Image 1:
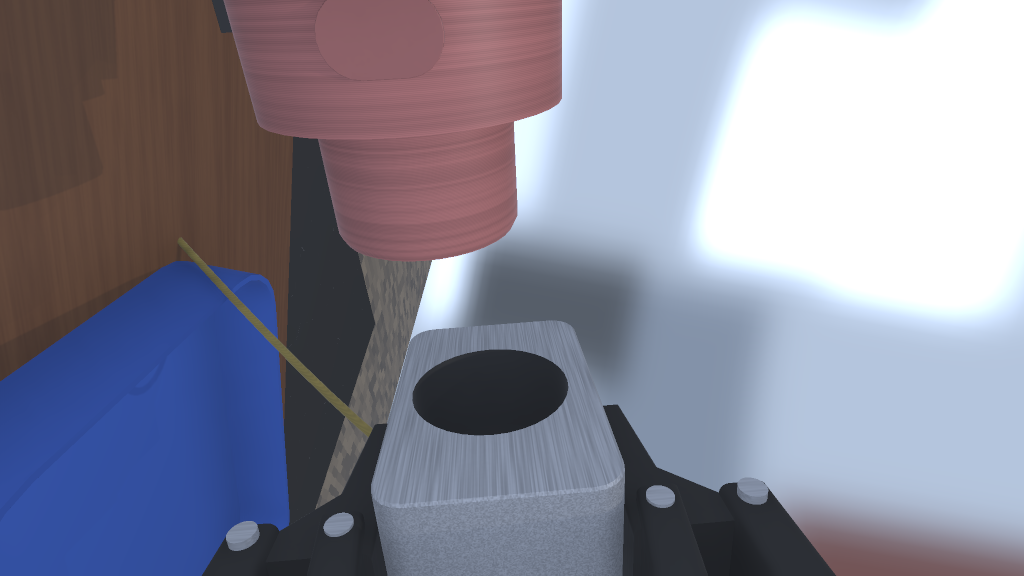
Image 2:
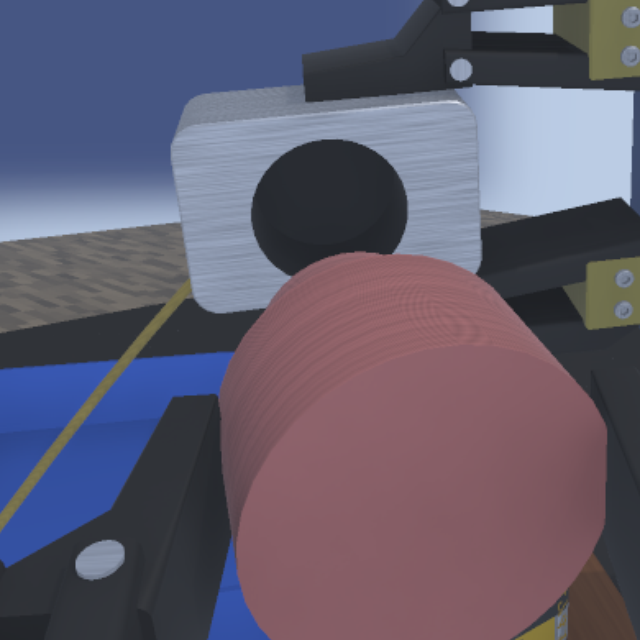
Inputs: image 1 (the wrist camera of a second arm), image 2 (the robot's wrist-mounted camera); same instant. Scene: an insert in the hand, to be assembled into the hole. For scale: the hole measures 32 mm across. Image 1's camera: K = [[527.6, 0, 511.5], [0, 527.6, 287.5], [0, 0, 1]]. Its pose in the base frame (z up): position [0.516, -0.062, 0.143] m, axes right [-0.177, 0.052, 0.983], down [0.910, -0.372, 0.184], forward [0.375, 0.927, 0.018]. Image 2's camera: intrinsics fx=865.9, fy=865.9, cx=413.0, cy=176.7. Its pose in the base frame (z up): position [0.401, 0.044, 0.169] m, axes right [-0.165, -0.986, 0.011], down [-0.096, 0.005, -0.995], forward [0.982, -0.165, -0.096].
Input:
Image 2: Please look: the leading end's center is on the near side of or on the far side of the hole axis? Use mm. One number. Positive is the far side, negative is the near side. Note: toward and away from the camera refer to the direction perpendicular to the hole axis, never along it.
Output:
+8.2
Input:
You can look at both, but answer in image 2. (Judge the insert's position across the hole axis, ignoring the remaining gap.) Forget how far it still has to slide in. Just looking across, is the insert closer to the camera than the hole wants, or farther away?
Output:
farther away
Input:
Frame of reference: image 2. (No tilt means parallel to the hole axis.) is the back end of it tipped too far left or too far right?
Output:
right
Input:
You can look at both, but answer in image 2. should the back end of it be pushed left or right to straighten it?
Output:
left
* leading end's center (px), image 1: (430, 223)
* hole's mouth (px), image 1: (490, 386)
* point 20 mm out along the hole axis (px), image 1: (482, 297)
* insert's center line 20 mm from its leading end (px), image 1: (415, 109)
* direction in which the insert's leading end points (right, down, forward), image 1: [0.05, 0.87, 0.49]
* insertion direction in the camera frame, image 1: [0.06, 0.93, 0.37]
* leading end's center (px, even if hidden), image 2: (348, 335)
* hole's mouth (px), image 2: (330, 214)
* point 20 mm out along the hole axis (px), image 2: (338, 254)
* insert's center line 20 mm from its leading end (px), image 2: (378, 398)
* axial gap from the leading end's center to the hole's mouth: 35.1 mm
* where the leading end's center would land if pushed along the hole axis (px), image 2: (333, 250)
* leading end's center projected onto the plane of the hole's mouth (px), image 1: (450, 389)
